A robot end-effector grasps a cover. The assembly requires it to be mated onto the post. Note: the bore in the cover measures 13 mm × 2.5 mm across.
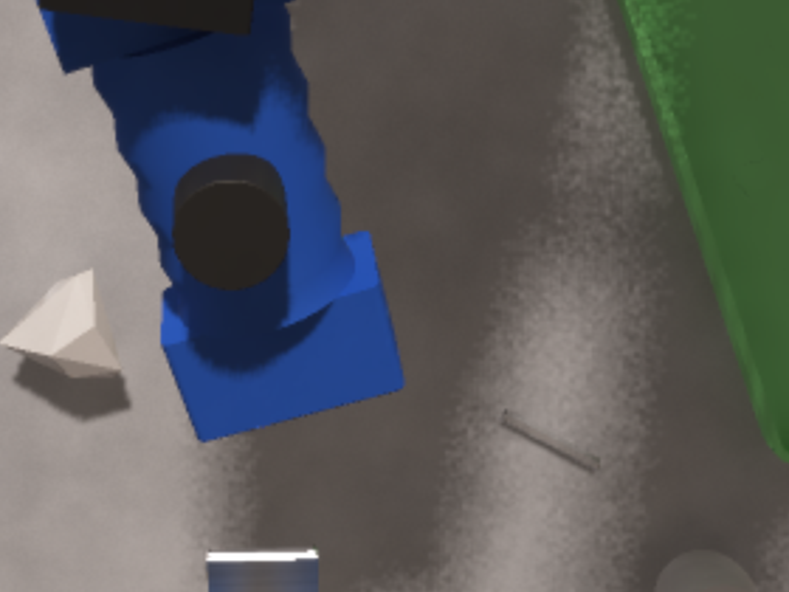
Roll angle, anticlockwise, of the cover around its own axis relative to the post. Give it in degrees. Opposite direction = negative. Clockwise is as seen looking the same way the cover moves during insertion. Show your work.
Across its leading end, its midline runs from (198,413) to (400,359)
Matched to the post, that would run from (198,413) to (400,359)
So it's rolled about 0°
Answer: 0
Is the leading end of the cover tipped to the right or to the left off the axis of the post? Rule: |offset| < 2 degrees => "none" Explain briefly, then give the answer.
Leading end at (298,386)
30 mm back along its center line: (215,127)
If it were straight, that would be at (295,102)
The difference has a component of 80.3 px to the left
At about 10.37 px/mm, that's 80.3 / 10.37 = 7.7 mm
Its back end leans asin(7.7 / 30) = 15° that way, so its leading end points to the right
Answer: Right
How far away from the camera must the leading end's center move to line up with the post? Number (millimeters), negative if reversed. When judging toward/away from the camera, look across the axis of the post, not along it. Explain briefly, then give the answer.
Leading end at (298,386), post at (262,550)
Gap along the axis ≈ 17.3 mm
Pushed straight on, it lands at (299,522)
Its miss has a component of 27.6 px further from the camera
Scale that way ≈ 4.53 px/mm
Offset = 27.6 / 4.53 = 6.1 mm
Answer: -6.1
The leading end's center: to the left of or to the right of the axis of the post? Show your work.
Leading end at (298,386), post at (262,550)
Gap along the axis ≈ 17.3 mm
Pushed straight on, it lands at (299,522)
Its miss has a component of 37.3 px to the right
Scale that way ≈ 8.63 px/mm
Offset = 37.3 / 8.63 = 4.3 mm
Answer: Right
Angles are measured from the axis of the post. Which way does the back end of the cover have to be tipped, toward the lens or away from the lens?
Away from the lens
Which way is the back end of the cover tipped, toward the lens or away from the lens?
Toward the lens
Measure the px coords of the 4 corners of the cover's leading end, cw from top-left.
(198,383), (394,330), (406,390), (198,445)
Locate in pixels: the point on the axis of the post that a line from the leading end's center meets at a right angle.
(258,412)
